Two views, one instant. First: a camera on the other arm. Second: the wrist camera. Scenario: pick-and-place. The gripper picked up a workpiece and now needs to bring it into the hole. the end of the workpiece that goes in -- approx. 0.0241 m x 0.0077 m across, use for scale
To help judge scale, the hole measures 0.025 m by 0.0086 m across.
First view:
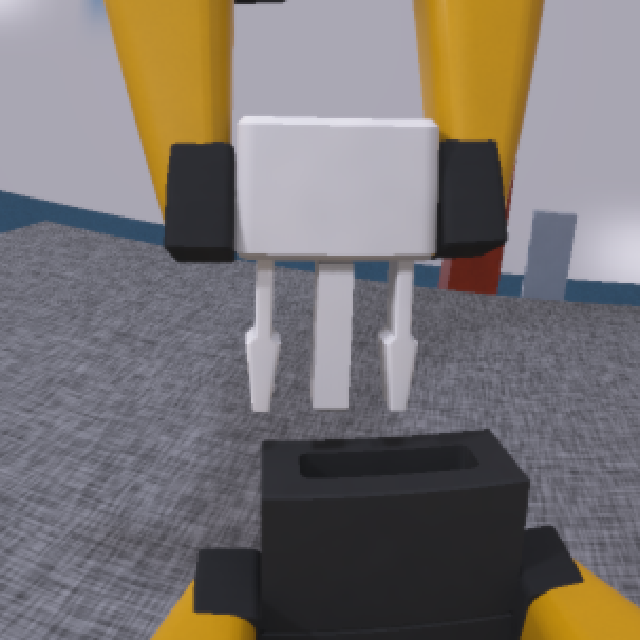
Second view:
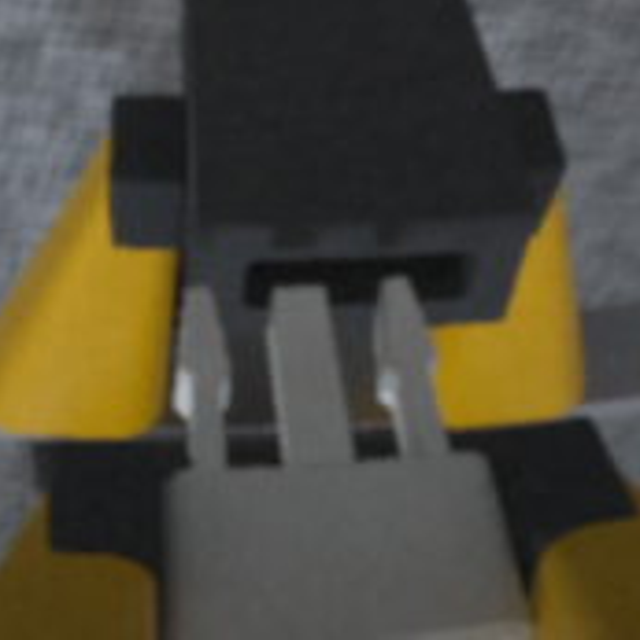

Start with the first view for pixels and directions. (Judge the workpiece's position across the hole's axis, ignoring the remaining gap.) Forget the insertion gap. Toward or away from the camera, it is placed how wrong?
Too far away from the camera
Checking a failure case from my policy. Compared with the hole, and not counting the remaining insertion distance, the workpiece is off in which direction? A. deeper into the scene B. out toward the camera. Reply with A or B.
A
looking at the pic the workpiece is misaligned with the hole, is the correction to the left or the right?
to the right
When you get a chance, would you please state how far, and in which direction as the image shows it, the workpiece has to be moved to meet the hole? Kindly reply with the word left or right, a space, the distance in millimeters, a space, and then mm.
right 8.8 mm
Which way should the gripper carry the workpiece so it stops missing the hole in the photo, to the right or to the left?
It should carry it to the right.
